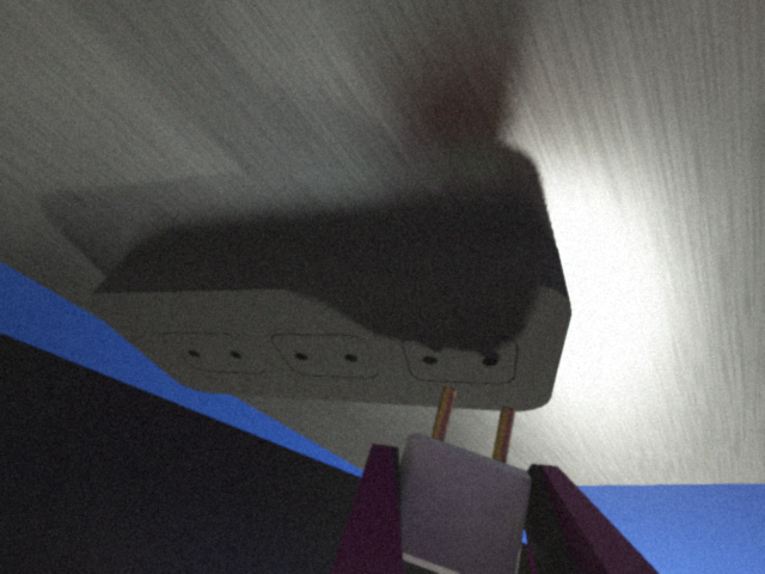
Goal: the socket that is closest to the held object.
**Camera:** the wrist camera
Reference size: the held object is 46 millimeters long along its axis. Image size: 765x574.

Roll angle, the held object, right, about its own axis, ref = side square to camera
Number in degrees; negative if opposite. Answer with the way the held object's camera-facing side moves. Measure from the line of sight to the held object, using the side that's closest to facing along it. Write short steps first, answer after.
Across its tip, its midline runs from (443, 385) to (515, 410)
Square to the camera, that would run from (442, 387) to (518, 409)
So it's rolled about 16° right
Answer: 16
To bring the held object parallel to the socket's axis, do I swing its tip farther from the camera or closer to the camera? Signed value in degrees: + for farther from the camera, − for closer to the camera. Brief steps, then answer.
If it were straight, the held object would be seen about 64° from end-on
It's seen about 81° from end-on
Its rear end leans 81 - 64 = 17° farther from the camera, so its tip points closer to the camera
Answer: 17
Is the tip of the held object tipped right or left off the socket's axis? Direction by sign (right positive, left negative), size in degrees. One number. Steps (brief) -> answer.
Tip at (479, 397)
30 mm back along its center line: (456, 502)
If it were straight, that would be at (480, 505)
The difference has a component of 24.6 px left
At about 3.82 px/mm, that's 24.6 / 3.82 = 6.4 mm
Its rear end leans asin(6.4 / 30) = 12° that way, so its tip points right
Answer: 12
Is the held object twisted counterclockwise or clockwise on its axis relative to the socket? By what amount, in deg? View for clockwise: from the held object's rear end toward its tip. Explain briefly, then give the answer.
Across its tip, its midline runs from (443, 385) to (515, 410)
Matched to the socket, that would run from (443, 387) to (518, 408)
So it's rolled about 21° clockwise
Answer: clockwise, 21 deg
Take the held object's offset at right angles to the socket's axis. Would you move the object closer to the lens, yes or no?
Yes
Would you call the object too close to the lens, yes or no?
No
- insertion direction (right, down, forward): [0.16, -0.74, 0.66]
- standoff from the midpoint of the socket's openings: 9.4 mm
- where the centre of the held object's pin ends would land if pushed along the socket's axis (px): (479, 371)
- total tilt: 21 deg
